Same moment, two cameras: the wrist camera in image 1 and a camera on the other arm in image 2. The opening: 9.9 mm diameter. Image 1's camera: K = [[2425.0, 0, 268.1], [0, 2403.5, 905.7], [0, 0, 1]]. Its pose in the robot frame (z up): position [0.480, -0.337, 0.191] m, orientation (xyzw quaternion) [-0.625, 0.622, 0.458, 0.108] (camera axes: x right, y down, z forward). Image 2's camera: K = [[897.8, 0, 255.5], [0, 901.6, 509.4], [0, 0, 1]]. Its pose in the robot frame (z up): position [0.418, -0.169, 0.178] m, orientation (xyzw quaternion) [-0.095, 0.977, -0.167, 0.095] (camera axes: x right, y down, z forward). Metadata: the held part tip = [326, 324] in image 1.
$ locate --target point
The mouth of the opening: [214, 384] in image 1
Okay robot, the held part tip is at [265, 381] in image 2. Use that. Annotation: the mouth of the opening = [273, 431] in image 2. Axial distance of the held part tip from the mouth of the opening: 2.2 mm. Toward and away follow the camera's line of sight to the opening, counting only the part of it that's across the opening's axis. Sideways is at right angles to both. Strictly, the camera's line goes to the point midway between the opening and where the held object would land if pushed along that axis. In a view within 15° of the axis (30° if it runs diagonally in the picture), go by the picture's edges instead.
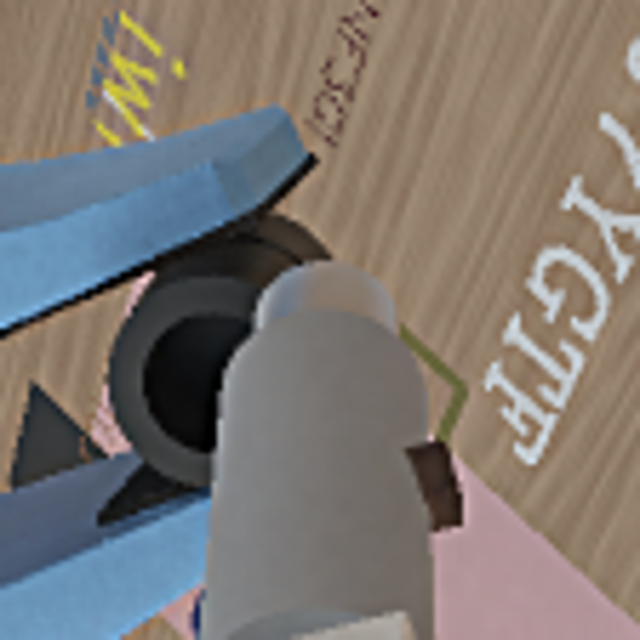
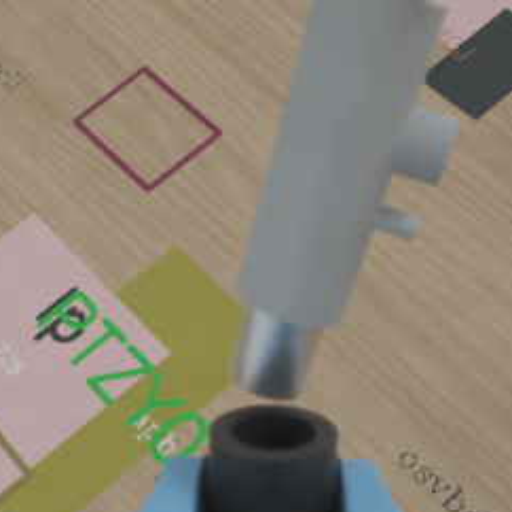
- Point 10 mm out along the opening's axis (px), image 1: [195, 426]
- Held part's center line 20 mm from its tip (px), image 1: [321, 481]
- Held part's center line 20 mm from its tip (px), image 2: [314, 221]
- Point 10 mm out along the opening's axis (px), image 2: [276, 347]
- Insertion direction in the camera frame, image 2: [-0.02, 0.86, 0.51]
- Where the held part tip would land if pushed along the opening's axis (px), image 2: [265, 398]
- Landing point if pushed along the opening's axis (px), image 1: [328, 316]

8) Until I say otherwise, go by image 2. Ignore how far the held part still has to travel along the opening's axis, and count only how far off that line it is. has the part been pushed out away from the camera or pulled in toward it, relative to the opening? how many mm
pushed out away from the camera, 9.2 mm

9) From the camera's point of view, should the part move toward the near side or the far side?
Toward the near side.

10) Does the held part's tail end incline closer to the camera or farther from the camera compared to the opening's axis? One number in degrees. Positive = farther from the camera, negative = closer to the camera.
-2

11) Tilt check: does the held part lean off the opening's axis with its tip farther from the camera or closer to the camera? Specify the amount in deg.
2° farther

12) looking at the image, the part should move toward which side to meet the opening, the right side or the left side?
the right side

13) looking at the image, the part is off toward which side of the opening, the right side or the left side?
the left side

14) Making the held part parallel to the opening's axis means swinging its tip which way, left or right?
Right

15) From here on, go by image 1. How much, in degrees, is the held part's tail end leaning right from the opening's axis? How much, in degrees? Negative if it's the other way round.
8

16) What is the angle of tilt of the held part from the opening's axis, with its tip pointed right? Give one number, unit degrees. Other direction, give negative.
-8
